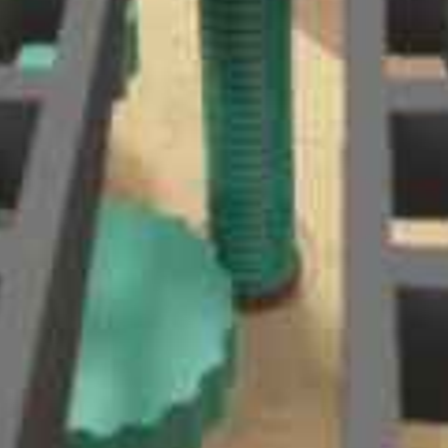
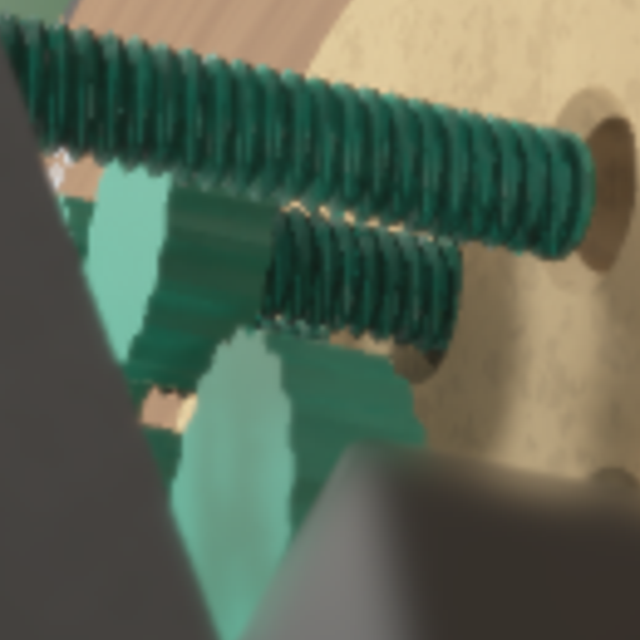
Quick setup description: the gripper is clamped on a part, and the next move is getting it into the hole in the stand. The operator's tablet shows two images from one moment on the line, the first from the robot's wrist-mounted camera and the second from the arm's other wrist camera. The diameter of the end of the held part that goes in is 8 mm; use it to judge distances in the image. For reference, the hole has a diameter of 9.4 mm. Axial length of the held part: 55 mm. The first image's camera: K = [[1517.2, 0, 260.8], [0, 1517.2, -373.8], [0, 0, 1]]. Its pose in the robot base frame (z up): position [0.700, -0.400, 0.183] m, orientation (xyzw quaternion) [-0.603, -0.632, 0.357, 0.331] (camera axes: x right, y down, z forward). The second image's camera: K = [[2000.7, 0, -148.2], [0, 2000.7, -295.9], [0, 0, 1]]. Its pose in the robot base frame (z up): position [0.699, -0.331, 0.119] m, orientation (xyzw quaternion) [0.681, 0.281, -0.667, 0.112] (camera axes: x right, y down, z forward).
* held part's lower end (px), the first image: (251, 257)
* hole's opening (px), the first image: (252, 256)
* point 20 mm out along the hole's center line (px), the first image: (248, 108)
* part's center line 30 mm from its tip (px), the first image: (245, 22)
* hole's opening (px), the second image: (583, 188)
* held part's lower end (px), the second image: (565, 197)
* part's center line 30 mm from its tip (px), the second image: (79, 93)
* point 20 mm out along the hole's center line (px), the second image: (264, 120)
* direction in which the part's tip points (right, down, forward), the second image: [0.97, 0.22, 0.08]
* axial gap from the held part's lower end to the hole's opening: 1.4 mm
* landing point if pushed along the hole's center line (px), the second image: (588, 201)
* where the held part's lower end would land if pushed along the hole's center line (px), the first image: (251, 266)
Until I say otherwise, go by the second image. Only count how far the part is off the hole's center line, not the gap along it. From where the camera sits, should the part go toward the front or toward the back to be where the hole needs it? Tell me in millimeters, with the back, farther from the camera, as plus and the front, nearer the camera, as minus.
+0.8 mm
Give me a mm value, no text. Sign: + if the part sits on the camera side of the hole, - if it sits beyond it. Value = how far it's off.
0.8
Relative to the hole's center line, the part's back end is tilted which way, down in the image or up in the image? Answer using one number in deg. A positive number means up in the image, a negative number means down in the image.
0
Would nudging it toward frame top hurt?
No
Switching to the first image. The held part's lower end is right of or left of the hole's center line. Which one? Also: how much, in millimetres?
left, 0.1 mm
